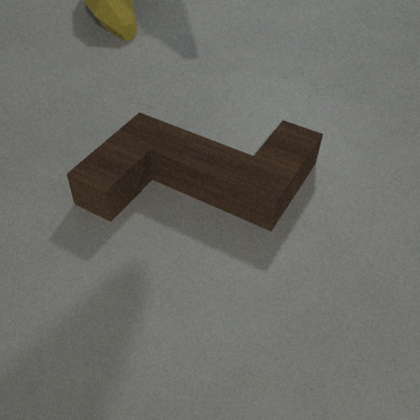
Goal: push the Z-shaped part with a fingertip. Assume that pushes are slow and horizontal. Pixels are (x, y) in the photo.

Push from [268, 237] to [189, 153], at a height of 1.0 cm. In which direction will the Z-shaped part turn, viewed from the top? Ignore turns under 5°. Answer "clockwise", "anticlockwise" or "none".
anticlockwise
